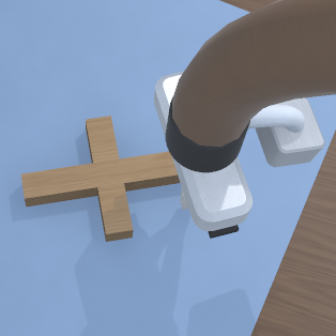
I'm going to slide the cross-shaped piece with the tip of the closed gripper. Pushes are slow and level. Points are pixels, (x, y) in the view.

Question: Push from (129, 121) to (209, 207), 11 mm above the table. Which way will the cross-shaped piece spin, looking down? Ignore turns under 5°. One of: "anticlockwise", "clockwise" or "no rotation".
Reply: clockwise
